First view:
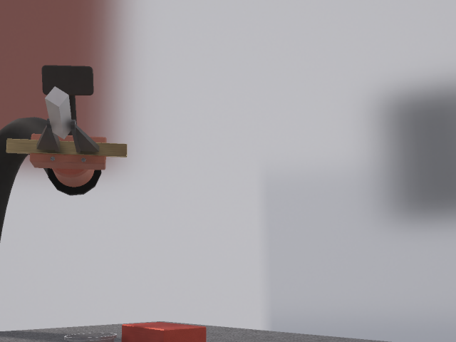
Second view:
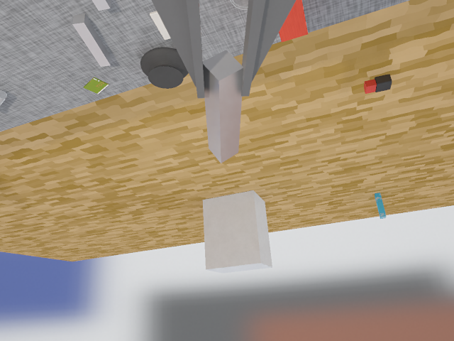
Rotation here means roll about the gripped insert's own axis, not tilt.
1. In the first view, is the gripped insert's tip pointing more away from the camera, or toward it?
Toward
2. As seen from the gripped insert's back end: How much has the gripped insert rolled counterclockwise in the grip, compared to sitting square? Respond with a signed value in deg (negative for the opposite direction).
32
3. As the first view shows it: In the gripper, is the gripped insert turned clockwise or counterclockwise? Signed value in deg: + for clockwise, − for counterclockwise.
32
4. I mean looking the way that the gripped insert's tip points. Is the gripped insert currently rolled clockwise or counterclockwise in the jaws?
Counterclockwise
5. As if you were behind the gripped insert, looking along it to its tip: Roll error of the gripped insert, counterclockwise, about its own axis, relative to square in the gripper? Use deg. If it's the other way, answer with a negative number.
32
